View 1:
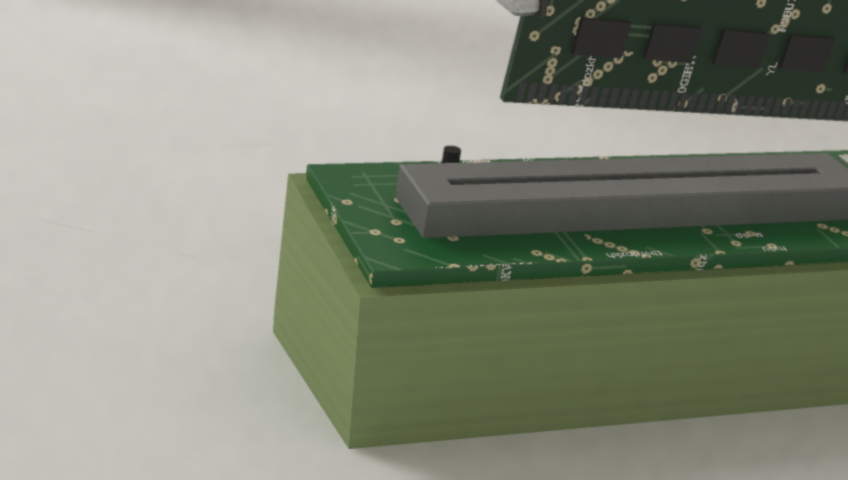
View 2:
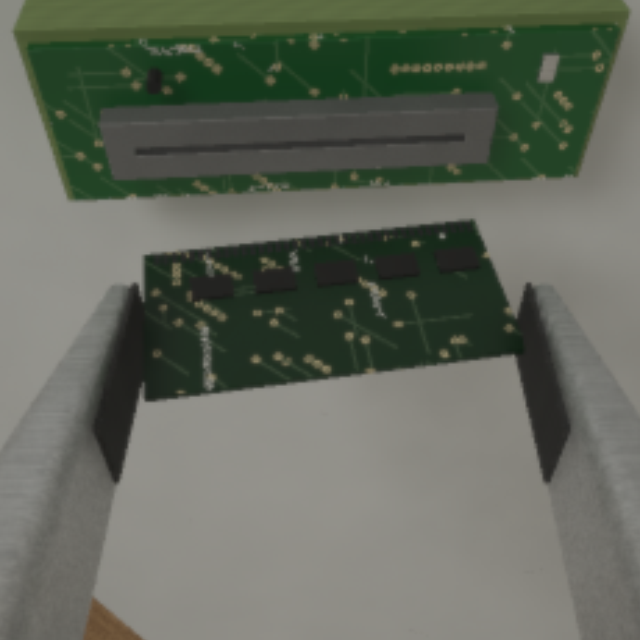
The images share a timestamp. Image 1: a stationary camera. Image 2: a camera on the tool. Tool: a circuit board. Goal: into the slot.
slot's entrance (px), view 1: [642, 175]
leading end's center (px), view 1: [699, 111]
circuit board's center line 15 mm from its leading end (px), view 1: [723, 34]
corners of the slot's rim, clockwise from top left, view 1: [454, 179], [811, 168], [816, 172], [458, 184]
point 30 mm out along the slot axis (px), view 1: [674, 28]
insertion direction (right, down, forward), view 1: [-0.13, 0.88, 0.46]
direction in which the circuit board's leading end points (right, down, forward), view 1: [-0.21, 0.86, 0.46]
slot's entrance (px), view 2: [303, 145]
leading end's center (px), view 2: [312, 238]
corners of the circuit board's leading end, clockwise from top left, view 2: [151, 253], [466, 219], [466, 224], [152, 258]
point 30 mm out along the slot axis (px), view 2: [311, 228]
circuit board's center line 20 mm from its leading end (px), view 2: [325, 301]
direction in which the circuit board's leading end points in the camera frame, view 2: [-0.16, -0.76, 0.63]
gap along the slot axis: 19 mm
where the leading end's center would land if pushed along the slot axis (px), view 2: [307, 187]
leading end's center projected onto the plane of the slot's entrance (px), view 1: [677, 206]

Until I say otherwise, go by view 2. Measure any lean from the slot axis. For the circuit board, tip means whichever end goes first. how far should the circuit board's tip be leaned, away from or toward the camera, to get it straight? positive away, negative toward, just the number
+2°

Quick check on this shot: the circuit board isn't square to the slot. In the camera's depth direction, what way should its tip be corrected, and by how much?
Away from the camera, 2°

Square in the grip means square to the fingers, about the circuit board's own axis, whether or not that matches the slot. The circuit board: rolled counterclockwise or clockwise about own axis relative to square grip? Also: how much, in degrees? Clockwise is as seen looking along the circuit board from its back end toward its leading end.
0°

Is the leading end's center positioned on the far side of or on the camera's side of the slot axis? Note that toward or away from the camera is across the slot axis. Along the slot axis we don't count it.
far side

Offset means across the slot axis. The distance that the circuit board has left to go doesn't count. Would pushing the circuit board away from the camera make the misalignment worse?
Yes

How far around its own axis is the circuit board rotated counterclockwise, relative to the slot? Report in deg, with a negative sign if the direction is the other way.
0
